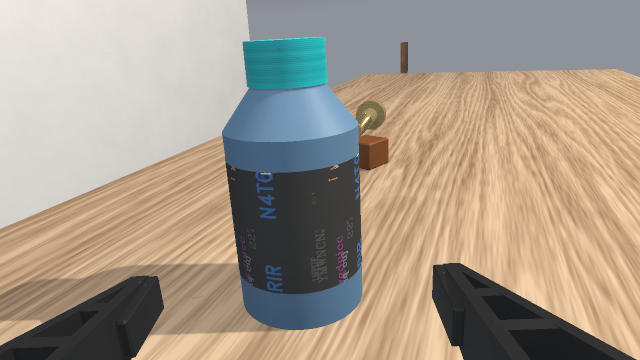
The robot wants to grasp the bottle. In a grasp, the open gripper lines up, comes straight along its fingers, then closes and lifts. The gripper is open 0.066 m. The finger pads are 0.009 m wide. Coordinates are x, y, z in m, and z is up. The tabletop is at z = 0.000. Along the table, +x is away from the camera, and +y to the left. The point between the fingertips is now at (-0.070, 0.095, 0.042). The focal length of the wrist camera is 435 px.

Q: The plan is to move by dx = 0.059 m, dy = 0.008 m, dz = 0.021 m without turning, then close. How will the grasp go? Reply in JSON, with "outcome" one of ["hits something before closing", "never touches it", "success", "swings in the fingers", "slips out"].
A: {"outcome": "success"}
